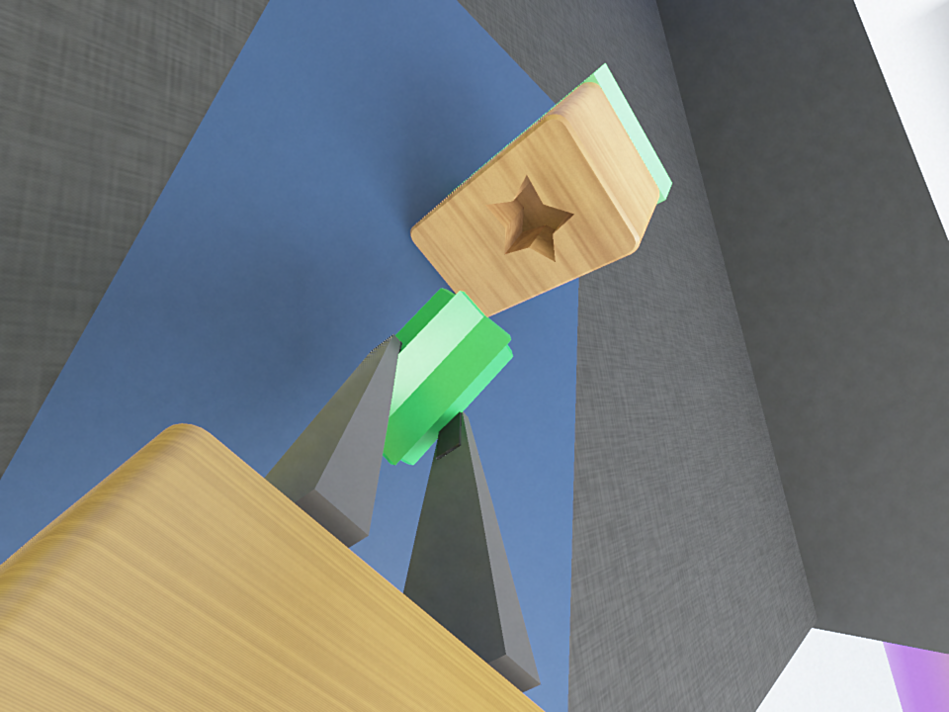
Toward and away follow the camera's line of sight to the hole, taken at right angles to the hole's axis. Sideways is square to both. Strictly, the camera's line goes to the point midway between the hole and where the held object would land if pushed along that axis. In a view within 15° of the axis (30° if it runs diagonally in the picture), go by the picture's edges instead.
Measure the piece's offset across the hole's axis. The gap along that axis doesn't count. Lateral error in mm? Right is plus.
9 mm
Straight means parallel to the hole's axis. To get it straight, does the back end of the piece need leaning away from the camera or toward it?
Toward the camera
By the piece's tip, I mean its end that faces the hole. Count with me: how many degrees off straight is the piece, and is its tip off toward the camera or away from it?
32 degrees, toward the camera.
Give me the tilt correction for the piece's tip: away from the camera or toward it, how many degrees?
Away from the camera, 32°
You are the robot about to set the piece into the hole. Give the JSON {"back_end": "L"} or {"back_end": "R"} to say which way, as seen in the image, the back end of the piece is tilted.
{"back_end": "L"}
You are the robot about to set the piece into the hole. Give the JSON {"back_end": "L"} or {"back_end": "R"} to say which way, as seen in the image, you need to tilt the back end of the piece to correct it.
{"back_end": "R"}
